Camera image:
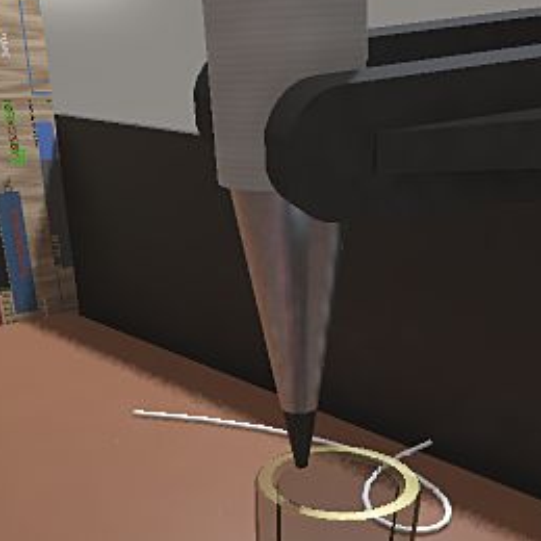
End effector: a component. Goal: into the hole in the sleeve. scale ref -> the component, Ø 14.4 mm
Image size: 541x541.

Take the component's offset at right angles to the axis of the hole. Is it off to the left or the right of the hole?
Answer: left

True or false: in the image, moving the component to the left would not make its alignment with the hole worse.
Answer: False

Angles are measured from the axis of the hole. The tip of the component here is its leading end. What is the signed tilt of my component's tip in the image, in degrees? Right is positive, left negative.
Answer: 4°

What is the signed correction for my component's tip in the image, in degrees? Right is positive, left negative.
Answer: -4°
